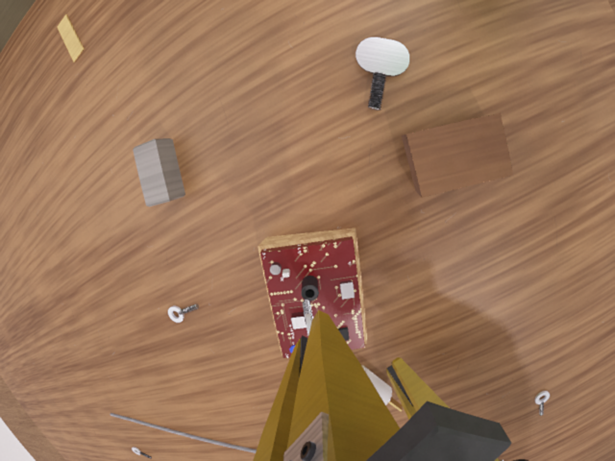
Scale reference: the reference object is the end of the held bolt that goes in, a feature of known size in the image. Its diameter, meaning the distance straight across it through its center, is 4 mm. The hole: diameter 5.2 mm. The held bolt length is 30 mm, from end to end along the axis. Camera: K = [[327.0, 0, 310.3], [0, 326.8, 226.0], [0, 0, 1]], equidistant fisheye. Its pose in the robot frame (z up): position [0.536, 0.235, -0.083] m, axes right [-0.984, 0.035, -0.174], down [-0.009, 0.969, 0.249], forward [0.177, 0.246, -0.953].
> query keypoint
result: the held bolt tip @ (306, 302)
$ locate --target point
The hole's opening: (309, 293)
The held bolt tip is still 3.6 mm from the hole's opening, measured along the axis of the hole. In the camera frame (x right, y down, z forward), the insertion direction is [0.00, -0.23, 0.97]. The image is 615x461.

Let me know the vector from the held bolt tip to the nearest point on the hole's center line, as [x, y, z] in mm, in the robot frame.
[-1.9, -3.4, -0.4]
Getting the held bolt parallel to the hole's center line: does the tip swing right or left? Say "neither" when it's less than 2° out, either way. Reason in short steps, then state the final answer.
Tip at (306, 302)
20 mm back along its center line: (309, 324)
If it were straight, that would be at (305, 321)
The difference has a component of 3.6 px right
At about 2.16 px/mm, that's 3.6 / 2.16 = 1.7 mm
Its tail end leans asin(1.7 / 20) = 5° that way, so its tip points left
=> right
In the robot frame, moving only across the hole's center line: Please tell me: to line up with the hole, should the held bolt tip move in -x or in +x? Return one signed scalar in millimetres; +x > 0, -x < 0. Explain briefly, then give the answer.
Move right ≈ 1.8 mm, along [-0.98, 0.05, -0.17]
Move away from the camera ≈ -3.5 mm, along [0.05, 1.00, 0.03]
x: 1.8 × -0.98 + -3.5 × 0.05 = -1.9 mm
=> -1.9
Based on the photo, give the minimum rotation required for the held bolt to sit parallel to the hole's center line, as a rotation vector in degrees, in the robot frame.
[5, 5, 1]
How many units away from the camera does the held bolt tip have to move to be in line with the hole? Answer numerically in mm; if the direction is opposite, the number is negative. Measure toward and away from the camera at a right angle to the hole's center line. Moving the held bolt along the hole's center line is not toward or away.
-3.5
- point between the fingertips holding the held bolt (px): (310, 330)
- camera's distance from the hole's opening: 17.3 cm
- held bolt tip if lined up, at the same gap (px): (309, 296)
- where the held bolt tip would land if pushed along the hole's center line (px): (306, 299)
